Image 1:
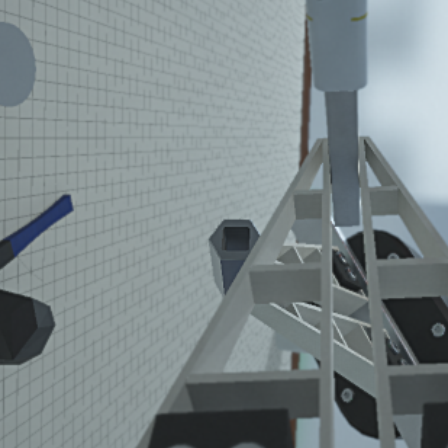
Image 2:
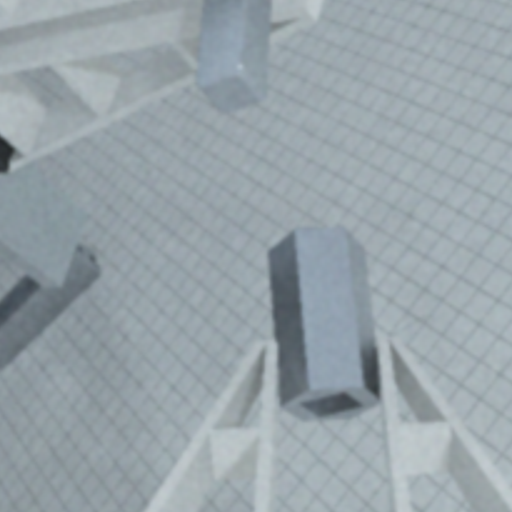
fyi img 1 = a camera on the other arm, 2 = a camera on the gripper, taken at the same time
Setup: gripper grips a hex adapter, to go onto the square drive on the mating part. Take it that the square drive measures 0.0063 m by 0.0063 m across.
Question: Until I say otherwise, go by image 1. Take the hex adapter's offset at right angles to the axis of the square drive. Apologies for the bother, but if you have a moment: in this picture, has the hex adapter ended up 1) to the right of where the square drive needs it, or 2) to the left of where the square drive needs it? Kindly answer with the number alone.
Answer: 2
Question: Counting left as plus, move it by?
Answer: -27.7 mm
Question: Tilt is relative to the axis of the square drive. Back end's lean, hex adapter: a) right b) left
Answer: b
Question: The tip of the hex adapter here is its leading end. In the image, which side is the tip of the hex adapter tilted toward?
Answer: Right
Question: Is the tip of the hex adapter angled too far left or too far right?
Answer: Too far right
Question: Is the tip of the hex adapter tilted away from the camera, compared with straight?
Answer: No
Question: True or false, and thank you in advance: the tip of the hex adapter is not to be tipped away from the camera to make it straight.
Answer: False
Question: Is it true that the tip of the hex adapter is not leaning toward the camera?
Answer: No
